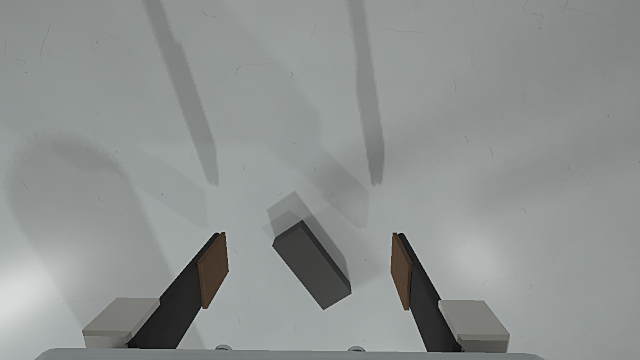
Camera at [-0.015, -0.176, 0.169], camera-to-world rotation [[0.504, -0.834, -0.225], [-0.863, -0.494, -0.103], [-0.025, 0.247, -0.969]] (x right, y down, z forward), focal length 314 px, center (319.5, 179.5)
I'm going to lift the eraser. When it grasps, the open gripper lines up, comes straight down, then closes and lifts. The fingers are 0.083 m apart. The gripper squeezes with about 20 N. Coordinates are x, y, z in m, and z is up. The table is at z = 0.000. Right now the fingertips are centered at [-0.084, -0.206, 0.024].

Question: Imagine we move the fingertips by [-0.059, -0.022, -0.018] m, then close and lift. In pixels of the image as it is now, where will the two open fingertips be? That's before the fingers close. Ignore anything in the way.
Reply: [226, 329] and [361, 331]

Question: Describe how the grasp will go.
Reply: The fingers miss it, and close on air.
